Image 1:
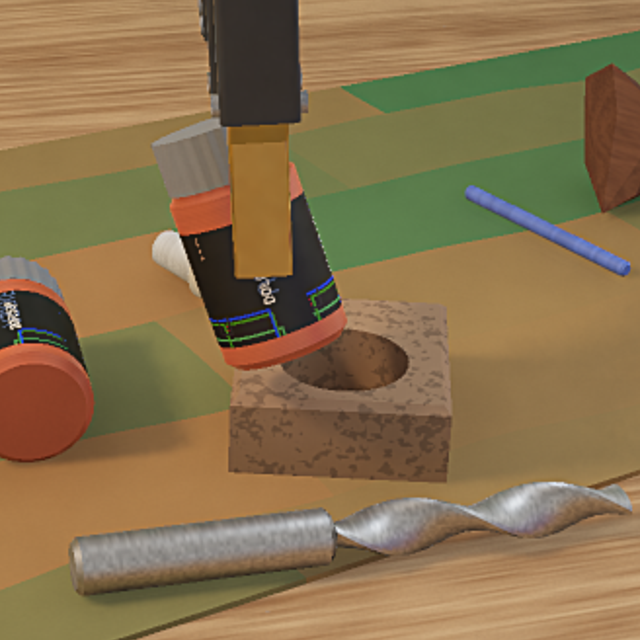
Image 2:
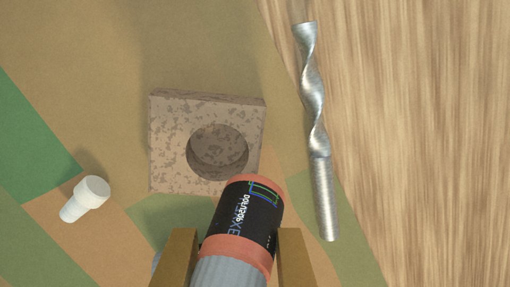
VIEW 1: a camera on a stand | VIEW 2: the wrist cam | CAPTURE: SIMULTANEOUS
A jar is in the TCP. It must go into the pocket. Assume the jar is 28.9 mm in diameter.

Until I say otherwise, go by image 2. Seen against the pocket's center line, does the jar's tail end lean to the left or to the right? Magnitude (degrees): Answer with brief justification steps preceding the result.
Leading end at (255, 192)
30 mm back along its center line: (238, 249)
If it were straight, that would be at (261, 232)
The difference has a component of 21.9 px to the left
At about 2.56 px/mm, that's 21.9 / 2.56 = 8.6 mm
Its tail end leans asin(8.6 / 30) = 17° that way, so its leading end points to the right
Answer: 17° left
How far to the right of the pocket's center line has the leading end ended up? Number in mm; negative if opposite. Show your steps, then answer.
Leading end at (255, 192), pocket at (217, 153)
Gap along the axis ≈ 12.5 mm
Pushed straight in, it lands at (254, 179)
Its miss has a component of 35.9 px to the right
Scale that way ≈ 2.02 px/mm
Offset = 35.9 / 2.02 = 17.8 mm
Answer: 17.8
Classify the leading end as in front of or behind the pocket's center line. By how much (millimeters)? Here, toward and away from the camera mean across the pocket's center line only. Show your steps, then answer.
Image 2: leading end at (255, 192), pocket at (217, 153)
Image 1: leading end at (289, 348), pocket at (343, 359)
Let g be the gap along the axis, d the offset away from image 2's camera, and s the offset to the right in image 2
s ≈ 17.8 mm
In image 2 it looks 16.1 mm out along the axis: 0.41 g + 0.9 d - 0.13 s = 16.1
In image 1 it looks 1.7 mm out along the axis: 0.88 g - 0.06 d - 0.47 s = 1.7
Solving: g = 12.4 mm, d = 14.8 mm
Answer: 14.8 mm behind
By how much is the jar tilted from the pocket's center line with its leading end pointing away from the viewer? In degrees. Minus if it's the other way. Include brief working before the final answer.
Leading end at (255, 192)
30 mm back along its center line: (238, 249)
If it were straight, that would be at (261, 232)
The difference has a component of 20.9 px away from the viewer
At about 2.08 px/mm, that's 20.9 / 2.08 = 10.0 mm
Its tail end leans asin(10.0 / 30) = 19° that way, so its leading end points toward the viewer
Answer: -19
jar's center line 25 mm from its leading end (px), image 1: (252, 244)
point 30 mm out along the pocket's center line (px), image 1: (350, 243)
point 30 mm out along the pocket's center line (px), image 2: (214, 184)
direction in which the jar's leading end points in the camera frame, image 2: [0.23, -0.65, 0.72]
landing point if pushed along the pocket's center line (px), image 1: (287, 397)
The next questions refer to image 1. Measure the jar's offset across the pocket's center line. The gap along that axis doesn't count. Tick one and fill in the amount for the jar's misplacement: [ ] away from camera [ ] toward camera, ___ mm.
Toward camera, 19.3 mm
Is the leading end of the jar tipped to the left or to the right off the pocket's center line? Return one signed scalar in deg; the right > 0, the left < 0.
21
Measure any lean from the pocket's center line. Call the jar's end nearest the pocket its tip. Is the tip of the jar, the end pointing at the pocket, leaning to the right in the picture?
Yes
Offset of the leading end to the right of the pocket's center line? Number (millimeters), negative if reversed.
-12.7
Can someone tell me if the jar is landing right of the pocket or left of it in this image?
It's landing left of it.
